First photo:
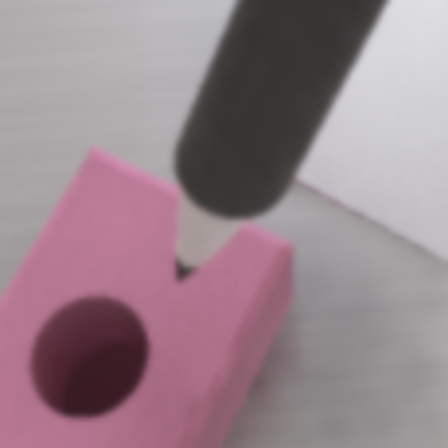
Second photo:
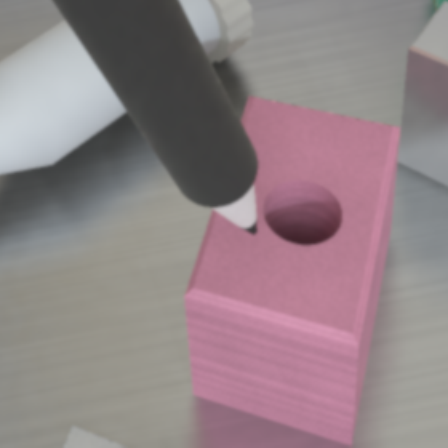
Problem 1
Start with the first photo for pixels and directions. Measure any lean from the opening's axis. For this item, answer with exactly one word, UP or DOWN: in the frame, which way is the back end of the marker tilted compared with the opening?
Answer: UP

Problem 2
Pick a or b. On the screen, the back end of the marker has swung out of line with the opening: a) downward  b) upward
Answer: b

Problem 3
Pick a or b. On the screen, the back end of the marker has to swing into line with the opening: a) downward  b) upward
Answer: a

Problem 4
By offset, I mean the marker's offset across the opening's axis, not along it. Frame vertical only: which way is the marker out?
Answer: Toward the top

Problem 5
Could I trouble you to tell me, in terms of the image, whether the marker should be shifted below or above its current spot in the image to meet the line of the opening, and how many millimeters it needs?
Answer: Below, 7.6 mm

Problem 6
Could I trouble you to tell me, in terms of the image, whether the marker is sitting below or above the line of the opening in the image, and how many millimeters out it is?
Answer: Above, 7.6 mm

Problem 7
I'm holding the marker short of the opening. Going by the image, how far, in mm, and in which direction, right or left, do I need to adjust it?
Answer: 9.6 mm, left

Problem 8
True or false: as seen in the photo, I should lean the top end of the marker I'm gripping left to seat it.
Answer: True

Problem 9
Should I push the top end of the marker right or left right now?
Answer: Left
